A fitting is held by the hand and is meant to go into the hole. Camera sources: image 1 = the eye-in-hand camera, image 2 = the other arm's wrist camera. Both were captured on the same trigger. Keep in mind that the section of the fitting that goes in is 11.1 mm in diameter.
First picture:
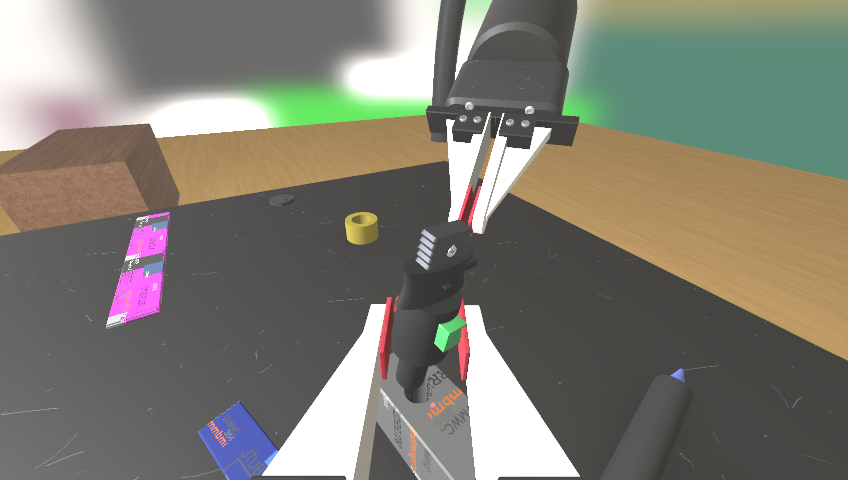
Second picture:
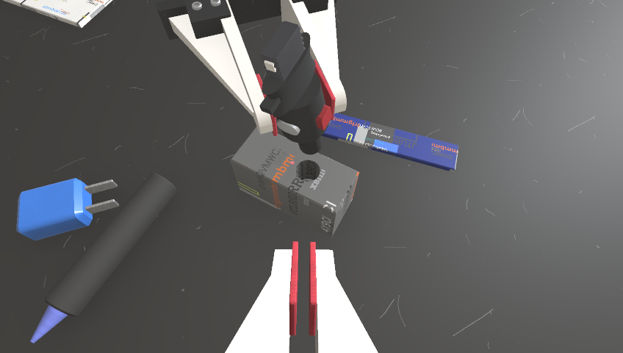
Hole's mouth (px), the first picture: (418, 389)
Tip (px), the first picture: (410, 376)
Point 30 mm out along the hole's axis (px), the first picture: (418, 340)
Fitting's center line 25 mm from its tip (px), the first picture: (422, 330)
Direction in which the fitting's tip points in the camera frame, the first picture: [-0.20, 0.84, 0.50]
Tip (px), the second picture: (311, 144)
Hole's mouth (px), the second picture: (307, 170)
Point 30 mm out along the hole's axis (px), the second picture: (308, 135)
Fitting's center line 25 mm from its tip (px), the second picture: (302, 114)
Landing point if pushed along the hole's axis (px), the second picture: (310, 161)
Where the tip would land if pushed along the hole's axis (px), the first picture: (410, 400)

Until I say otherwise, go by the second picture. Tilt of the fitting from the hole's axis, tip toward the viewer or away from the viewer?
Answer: Away

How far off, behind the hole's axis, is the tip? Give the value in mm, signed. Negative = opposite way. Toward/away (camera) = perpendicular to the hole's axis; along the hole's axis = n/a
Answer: 5

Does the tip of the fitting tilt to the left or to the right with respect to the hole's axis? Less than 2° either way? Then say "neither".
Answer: Right

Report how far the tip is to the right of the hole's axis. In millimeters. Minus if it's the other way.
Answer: 1

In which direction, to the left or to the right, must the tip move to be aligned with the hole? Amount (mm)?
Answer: Left, 1 mm
